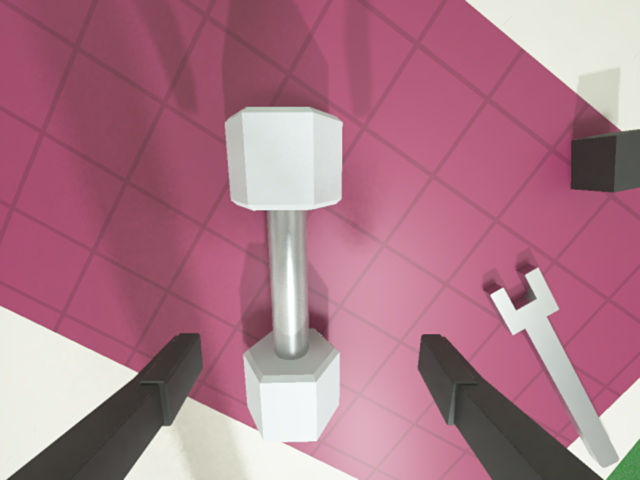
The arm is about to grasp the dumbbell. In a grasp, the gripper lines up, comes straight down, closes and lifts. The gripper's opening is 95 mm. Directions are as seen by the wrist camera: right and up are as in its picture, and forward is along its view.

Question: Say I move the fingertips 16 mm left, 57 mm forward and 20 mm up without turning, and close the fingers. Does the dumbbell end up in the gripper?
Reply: No

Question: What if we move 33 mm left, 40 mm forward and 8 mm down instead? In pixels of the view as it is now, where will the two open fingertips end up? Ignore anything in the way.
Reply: [173, 338] and [338, 339]

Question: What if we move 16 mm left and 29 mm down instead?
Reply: [165, 416] and [383, 416]

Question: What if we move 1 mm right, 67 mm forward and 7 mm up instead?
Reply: [245, 302] and [386, 303]

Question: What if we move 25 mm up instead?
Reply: [202, 294] and [418, 295]

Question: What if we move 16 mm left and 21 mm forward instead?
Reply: [188, 335] and [374, 335]

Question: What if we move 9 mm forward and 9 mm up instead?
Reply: [210, 324] and [412, 325]

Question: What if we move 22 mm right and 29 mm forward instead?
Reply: [265, 330] and [440, 331]

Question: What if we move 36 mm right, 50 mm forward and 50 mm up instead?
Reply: [294, 237] and [449, 239]
